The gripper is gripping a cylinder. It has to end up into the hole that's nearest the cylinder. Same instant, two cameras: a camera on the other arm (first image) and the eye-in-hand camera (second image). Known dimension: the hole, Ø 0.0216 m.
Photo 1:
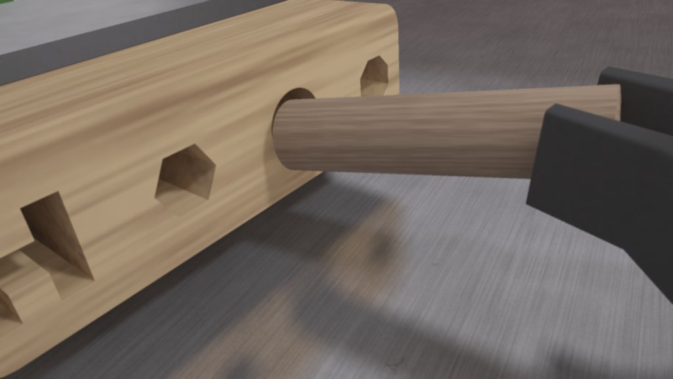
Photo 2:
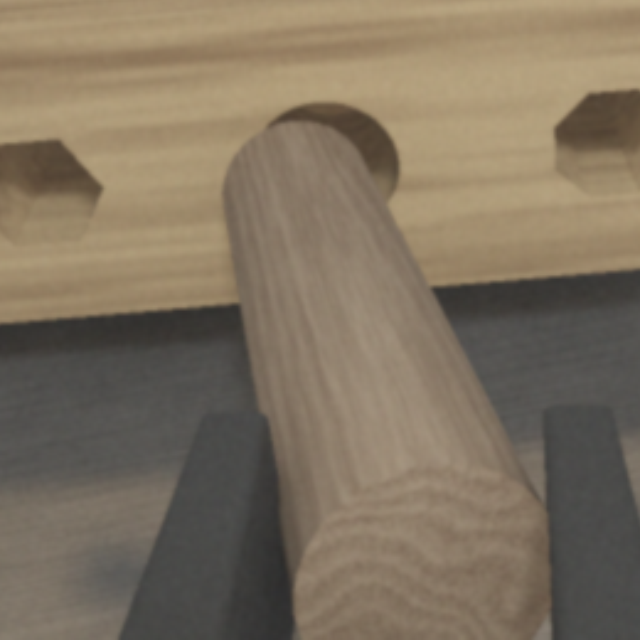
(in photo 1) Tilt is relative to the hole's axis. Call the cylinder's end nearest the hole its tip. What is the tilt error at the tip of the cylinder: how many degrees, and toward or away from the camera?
5° toward the camera
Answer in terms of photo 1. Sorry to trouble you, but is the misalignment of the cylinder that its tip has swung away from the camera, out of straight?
No
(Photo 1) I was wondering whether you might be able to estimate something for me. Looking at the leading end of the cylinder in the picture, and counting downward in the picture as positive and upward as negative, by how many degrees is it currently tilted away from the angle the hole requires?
+13°
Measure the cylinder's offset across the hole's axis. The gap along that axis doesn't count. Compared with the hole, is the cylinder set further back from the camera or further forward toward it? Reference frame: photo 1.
Further forward
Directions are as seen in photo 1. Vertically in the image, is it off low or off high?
Low
